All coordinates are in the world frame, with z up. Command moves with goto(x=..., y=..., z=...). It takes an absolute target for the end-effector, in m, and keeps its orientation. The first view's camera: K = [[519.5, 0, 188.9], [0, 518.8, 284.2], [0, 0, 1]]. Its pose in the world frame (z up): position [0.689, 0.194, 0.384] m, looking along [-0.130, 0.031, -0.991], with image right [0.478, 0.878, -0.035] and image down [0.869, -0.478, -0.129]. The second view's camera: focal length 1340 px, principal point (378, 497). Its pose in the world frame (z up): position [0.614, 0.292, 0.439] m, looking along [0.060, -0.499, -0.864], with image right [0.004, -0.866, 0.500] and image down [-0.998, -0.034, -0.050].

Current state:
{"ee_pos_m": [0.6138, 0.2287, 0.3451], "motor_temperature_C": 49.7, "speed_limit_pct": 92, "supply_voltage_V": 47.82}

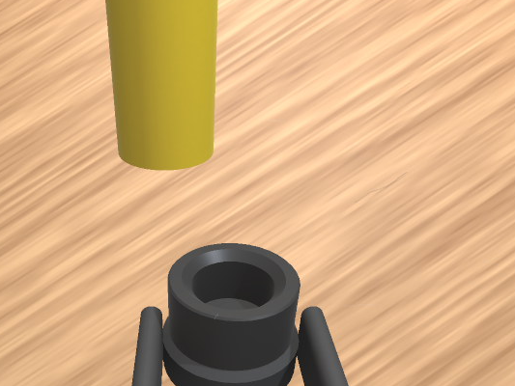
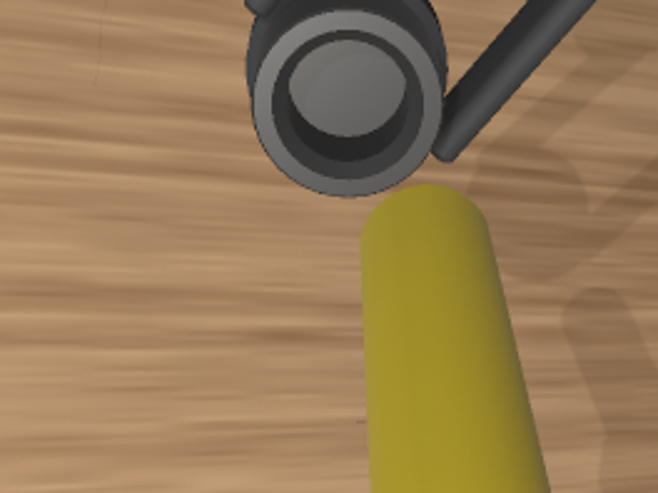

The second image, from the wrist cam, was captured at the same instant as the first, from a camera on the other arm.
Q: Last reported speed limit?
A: 92%

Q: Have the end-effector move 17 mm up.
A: goto(x=0.6138, y=0.2287, z=0.3621)

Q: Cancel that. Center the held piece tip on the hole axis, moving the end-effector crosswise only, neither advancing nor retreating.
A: goto(x=0.6206, y=0.2397, z=0.3454)
